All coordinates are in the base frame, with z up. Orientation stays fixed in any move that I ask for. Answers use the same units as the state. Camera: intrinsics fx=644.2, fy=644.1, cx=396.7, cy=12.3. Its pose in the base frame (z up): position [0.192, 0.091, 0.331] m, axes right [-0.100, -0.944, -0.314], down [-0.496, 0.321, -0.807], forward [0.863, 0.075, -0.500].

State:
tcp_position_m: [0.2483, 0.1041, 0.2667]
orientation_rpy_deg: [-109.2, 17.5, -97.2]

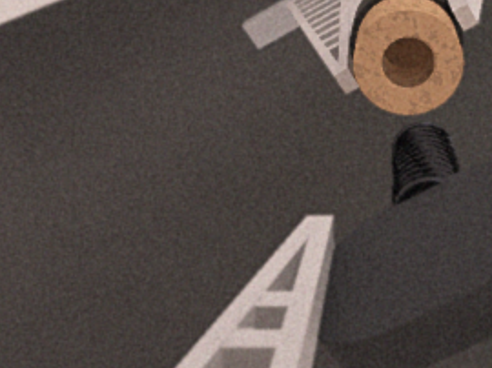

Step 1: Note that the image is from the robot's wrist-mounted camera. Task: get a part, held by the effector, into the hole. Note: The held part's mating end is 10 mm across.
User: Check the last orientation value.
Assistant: [-109.2, 17.5, -97.2]
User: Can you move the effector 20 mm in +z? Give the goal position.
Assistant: [0.2483, 0.1041, 0.2867]
